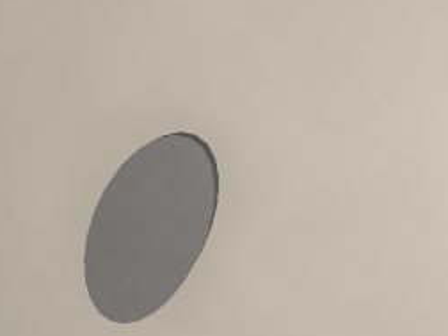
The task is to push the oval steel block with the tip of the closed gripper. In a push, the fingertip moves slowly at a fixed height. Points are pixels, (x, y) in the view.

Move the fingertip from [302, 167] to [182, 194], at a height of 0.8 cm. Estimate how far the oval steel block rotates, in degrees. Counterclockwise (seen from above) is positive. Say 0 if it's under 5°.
11
